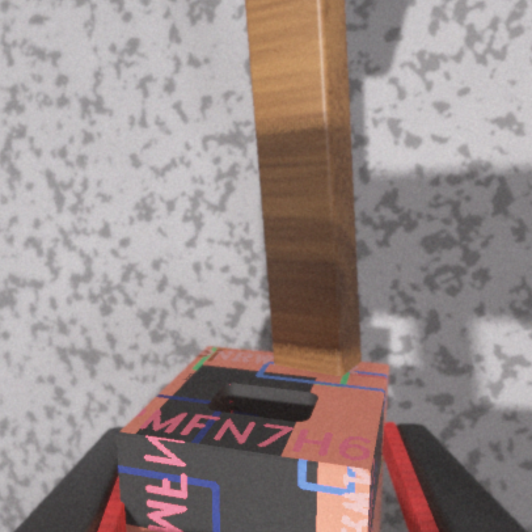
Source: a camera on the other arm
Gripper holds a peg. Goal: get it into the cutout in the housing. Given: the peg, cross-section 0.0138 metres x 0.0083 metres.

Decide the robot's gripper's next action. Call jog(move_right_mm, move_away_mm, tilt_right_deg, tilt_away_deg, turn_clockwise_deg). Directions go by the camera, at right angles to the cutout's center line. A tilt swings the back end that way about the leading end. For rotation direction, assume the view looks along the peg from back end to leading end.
jog(-8.7, -14.4, 5, -1, -19)
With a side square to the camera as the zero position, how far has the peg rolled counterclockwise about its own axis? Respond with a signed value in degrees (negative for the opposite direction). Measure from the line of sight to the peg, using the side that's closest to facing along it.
-30.9
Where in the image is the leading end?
(317, 362)
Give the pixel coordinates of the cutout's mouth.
(263, 401)
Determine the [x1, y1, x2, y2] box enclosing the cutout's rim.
[204, 382, 320, 423]
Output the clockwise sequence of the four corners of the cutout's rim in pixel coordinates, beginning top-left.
(226, 382), (320, 393), (308, 423), (204, 409)
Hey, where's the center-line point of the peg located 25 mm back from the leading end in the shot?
(308, 221)
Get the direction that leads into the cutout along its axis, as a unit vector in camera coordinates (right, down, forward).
[0.00, 0.97, 0.24]
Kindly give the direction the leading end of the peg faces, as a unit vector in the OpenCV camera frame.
[0.08, 0.97, 0.22]
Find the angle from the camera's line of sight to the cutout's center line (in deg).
64.0°
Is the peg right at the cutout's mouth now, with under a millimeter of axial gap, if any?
yes
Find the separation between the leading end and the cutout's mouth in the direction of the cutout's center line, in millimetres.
0.8 mm
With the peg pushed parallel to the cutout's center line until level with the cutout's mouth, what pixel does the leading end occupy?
(317, 366)
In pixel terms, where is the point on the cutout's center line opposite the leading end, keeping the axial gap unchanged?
(263, 396)
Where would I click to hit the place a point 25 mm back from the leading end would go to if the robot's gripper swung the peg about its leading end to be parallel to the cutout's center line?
(321, 221)
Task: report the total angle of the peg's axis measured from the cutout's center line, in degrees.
4.9°
